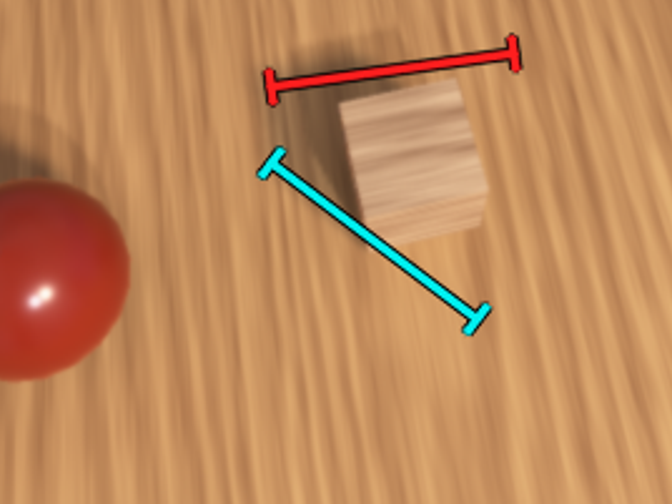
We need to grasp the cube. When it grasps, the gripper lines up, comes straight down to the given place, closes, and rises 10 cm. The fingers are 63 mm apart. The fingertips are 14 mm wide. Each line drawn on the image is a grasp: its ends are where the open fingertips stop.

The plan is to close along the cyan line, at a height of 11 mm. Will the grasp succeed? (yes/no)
no
